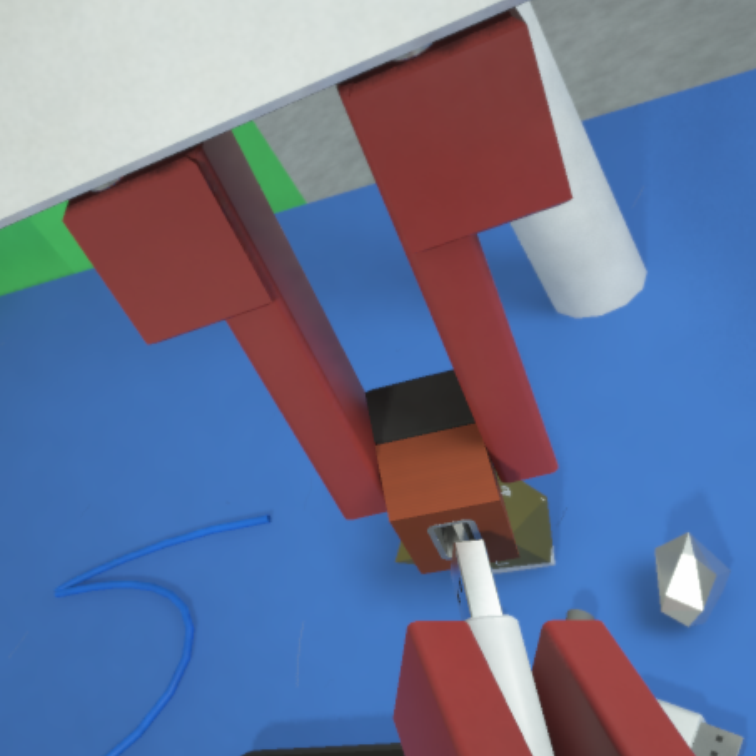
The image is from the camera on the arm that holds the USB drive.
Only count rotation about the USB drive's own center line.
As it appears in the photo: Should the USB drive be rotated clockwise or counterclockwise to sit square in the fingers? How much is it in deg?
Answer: 13° clockwise
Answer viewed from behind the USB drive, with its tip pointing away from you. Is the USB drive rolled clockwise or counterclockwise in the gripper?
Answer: counterclockwise
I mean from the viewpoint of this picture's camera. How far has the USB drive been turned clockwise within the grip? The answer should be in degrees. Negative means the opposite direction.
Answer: -13
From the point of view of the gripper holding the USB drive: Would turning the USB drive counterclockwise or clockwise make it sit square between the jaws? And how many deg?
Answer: 13° clockwise
